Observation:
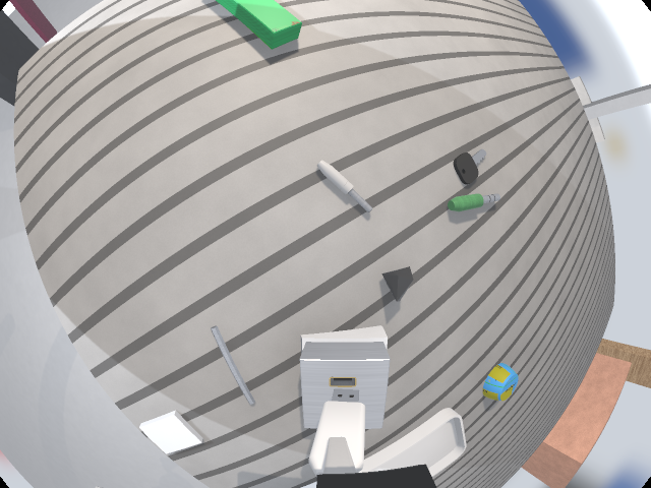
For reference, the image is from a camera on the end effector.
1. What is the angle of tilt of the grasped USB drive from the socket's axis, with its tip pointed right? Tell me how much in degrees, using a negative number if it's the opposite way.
5
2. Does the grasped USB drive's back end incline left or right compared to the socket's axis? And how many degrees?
5° left
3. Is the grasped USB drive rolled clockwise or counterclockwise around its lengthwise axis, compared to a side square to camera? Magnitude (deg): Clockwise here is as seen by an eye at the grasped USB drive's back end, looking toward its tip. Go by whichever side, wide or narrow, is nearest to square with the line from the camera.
4° counterclockwise
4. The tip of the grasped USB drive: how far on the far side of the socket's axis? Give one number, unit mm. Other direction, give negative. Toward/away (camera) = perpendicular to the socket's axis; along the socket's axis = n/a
0
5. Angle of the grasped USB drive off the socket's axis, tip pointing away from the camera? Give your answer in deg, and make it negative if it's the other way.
-1
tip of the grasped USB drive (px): (346, 392)
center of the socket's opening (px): (342, 382)
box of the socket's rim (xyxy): [330, 378, 355, 385]
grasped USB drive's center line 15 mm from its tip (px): (343, 412)
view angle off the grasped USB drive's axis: 37°
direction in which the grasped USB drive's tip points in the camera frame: [0.15, -0.04, 0.99]
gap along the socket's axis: 10 mm
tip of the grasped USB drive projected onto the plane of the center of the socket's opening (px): (346, 381)
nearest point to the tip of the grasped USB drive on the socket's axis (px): (342, 393)
